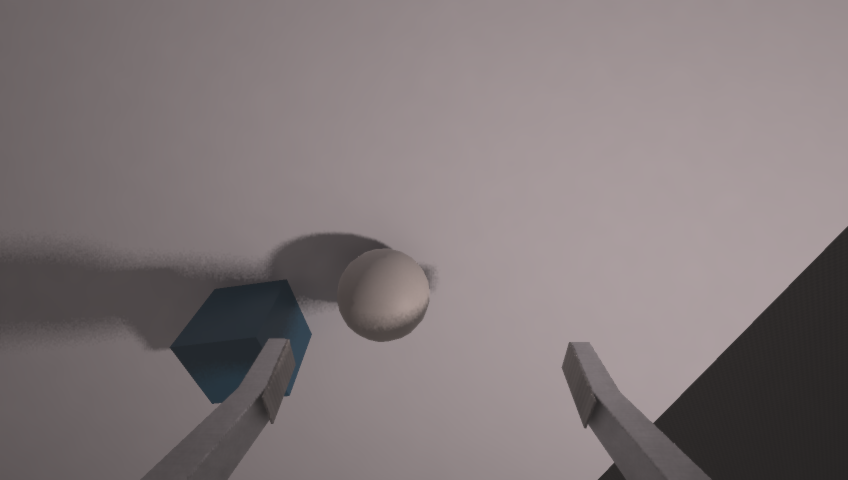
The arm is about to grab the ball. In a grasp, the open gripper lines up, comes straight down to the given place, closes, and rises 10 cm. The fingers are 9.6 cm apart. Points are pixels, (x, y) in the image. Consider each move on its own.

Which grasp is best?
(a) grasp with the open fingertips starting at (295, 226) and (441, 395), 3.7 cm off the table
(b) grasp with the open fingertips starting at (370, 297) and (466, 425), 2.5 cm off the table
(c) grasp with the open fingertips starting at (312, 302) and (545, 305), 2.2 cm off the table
(c)
